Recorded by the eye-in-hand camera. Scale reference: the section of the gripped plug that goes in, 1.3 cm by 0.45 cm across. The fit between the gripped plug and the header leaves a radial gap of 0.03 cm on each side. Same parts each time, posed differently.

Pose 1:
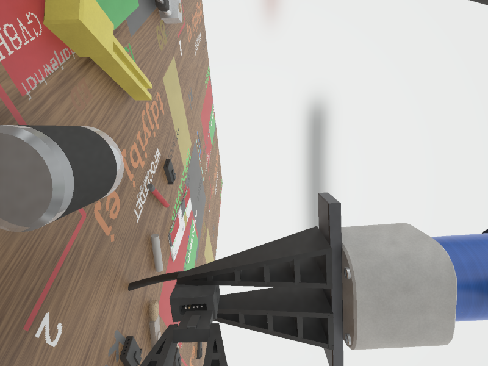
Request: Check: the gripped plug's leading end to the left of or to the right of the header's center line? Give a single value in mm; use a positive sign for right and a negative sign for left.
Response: +3.9
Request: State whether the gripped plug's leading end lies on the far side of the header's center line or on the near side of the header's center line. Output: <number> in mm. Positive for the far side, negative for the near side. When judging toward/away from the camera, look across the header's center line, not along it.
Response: -1.1
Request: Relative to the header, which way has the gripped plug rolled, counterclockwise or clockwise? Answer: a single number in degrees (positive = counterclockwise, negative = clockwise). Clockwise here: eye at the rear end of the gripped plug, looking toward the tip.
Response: -4
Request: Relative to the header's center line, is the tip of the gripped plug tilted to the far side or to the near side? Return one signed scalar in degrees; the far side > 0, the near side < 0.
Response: +16
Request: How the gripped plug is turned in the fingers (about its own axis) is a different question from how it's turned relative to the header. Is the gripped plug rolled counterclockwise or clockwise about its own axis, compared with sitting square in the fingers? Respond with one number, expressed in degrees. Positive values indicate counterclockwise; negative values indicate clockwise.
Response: 0
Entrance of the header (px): (192, 309)
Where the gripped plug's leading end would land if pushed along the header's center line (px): (201, 309)

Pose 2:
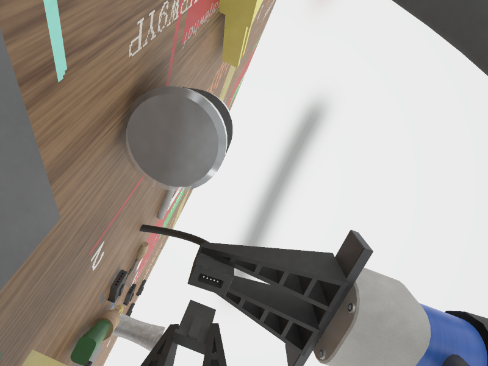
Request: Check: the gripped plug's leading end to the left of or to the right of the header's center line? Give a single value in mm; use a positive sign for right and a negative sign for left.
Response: -1.8
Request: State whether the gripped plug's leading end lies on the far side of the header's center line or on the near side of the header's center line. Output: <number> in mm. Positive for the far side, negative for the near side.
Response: +1.0
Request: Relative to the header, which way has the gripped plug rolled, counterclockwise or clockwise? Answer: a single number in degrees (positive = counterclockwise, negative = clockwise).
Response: +1
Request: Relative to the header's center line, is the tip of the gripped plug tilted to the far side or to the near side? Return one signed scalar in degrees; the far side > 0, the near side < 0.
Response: +3
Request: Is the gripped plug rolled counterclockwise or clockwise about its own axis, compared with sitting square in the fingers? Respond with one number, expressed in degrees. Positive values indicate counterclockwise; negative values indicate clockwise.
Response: -22
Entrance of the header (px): (210, 280)
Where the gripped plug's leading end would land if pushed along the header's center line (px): (206, 281)

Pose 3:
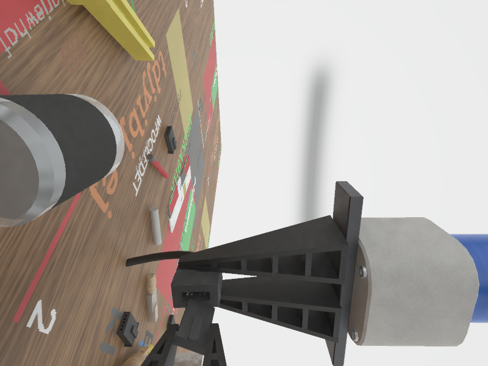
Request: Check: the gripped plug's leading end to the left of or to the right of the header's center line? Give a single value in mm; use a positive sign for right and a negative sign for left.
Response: +3.5
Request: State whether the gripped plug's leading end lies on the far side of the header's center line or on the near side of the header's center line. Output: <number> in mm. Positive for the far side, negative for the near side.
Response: +4.4
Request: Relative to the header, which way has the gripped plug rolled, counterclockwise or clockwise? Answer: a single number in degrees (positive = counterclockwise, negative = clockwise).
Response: -24
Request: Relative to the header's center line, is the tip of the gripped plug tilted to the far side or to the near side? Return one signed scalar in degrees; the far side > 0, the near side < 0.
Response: -1
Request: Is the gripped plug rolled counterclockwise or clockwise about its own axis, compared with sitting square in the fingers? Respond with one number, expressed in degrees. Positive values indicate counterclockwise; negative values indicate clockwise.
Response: -24
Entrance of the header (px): (195, 296)
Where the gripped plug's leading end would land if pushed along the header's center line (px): (201, 305)

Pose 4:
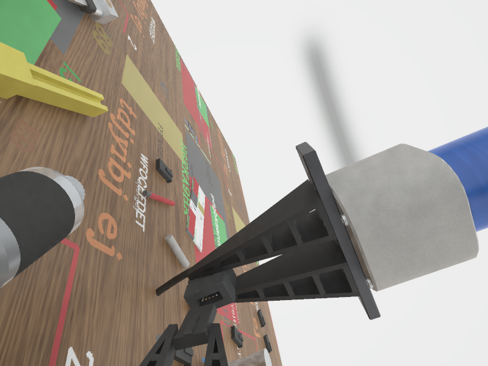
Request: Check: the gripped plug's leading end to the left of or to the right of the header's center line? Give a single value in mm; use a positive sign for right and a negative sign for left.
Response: -1.9
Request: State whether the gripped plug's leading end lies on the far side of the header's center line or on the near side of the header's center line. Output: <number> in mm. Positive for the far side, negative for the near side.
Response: +1.0
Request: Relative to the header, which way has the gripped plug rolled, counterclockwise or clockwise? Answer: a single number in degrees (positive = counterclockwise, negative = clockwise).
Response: -7
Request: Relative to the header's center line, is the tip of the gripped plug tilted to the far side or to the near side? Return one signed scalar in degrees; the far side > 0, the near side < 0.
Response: +8
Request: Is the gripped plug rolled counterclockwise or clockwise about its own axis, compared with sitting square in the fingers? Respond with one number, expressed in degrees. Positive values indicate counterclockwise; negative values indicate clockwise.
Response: +16
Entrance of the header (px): (209, 299)
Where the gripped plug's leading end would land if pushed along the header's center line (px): (204, 300)

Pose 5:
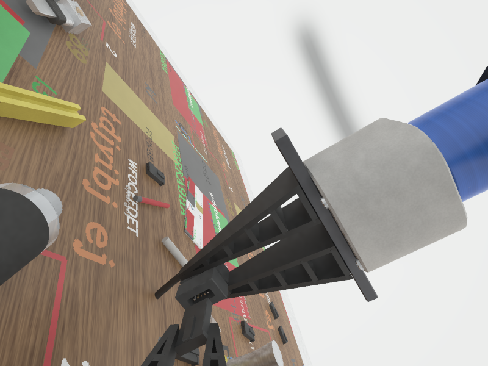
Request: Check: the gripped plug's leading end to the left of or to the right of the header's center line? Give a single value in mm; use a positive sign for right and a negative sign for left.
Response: -0.2
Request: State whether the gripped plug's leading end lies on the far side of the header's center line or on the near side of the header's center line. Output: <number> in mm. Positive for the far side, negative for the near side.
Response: +0.2
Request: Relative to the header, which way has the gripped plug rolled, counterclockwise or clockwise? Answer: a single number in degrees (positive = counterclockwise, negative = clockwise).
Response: 0
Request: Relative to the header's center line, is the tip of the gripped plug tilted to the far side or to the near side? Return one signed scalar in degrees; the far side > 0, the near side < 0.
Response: 0
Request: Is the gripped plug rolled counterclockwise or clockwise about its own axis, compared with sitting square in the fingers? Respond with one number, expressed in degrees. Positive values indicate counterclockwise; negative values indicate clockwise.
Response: +30
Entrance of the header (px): (200, 298)
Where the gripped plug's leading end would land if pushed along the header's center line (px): (200, 298)

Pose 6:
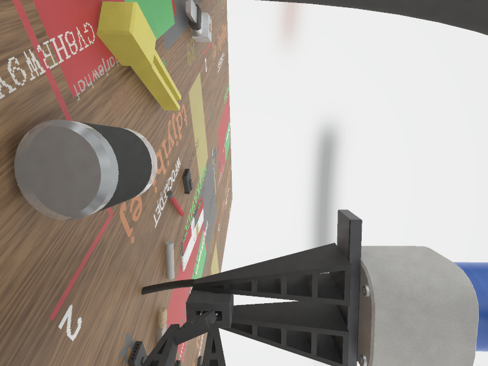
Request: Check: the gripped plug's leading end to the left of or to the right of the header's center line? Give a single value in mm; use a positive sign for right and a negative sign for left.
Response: -2.0
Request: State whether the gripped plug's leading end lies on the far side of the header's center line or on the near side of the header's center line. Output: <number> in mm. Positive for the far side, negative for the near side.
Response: -1.3
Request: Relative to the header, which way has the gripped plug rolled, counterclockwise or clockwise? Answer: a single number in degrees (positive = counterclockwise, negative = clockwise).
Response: +23
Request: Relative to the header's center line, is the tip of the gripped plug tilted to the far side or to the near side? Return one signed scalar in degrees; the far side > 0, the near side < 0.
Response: +18
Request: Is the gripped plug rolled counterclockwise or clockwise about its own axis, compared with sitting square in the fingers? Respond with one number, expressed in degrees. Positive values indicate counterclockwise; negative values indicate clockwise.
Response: +22
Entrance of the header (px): (208, 316)
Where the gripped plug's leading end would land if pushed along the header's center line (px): (204, 312)

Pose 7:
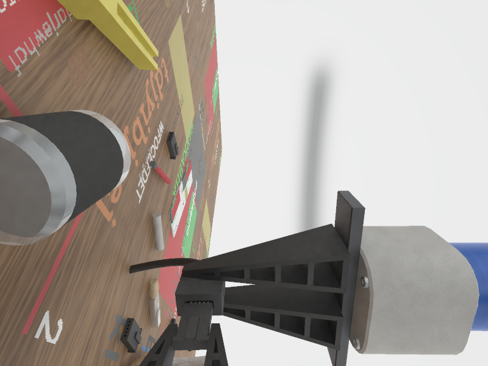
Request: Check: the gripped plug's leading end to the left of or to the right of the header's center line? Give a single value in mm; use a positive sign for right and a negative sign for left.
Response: 0.0
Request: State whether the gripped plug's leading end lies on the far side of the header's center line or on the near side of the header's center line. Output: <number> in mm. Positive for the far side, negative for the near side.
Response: 0.0
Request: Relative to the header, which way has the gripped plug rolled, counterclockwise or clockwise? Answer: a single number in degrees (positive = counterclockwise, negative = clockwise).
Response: 0
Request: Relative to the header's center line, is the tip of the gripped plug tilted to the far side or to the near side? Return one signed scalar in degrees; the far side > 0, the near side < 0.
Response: 0
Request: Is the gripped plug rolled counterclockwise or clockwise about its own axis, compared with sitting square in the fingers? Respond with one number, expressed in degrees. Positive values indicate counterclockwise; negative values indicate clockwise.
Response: 0
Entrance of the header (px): (199, 305)
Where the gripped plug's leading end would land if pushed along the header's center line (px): (199, 305)

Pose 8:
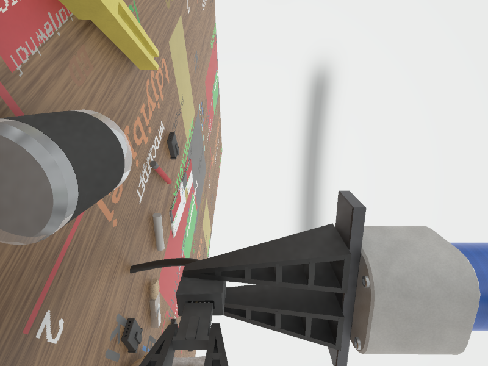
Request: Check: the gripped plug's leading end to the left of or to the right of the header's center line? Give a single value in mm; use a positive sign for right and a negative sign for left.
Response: -0.2
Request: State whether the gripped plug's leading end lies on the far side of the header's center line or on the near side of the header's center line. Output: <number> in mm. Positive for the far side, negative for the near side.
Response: +0.1
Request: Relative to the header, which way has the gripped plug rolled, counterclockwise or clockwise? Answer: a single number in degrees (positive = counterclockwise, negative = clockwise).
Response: 0
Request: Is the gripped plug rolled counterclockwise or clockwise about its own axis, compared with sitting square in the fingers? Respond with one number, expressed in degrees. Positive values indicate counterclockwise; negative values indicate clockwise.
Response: 0
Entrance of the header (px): (200, 305)
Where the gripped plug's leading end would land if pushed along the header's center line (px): (199, 305)
